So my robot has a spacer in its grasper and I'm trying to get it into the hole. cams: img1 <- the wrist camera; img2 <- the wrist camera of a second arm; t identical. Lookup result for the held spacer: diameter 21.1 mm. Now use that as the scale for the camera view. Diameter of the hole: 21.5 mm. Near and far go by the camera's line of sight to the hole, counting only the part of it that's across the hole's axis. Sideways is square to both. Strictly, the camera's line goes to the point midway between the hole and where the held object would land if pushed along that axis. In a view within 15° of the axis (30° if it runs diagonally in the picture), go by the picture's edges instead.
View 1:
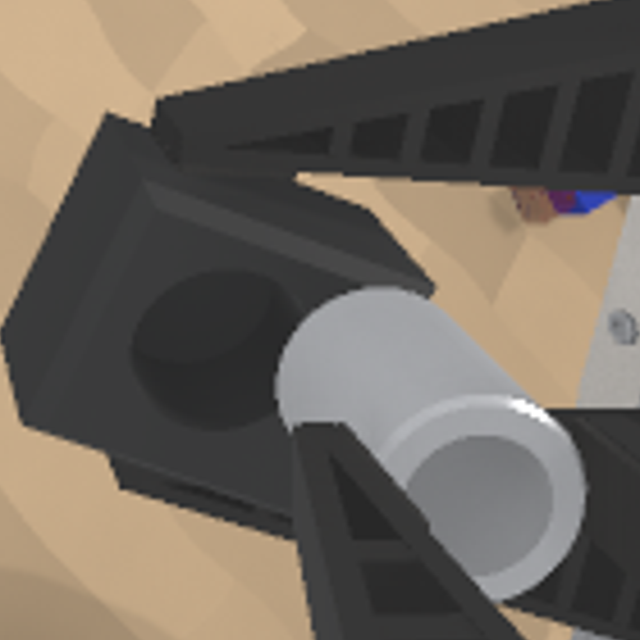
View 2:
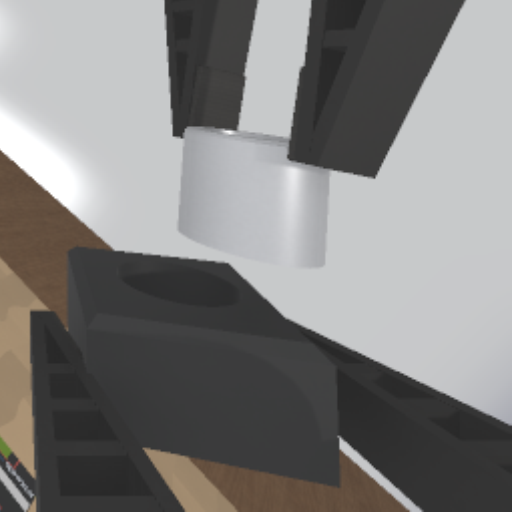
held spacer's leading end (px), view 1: (374, 380)
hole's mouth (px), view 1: (221, 351)
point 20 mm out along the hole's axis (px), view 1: (289, 480)
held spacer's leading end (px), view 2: (246, 243)
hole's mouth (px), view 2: (175, 281)
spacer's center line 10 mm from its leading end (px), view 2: (249, 187)
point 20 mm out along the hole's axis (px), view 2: (173, 179)
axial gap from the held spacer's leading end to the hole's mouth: 11.4 mm
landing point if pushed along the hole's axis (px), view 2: (248, 310)
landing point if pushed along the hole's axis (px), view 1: (328, 314)
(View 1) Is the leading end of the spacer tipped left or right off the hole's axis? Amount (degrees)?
left, 3°
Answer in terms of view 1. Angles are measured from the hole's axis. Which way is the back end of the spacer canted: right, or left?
It's canted right.
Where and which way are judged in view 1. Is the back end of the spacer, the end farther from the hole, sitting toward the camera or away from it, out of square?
Toward the camera
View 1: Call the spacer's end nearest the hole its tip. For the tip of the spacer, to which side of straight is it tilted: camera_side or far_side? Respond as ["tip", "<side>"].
["tip", "far_side"]
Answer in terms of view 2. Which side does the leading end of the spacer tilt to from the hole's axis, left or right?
left
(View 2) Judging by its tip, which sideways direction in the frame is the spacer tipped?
Left
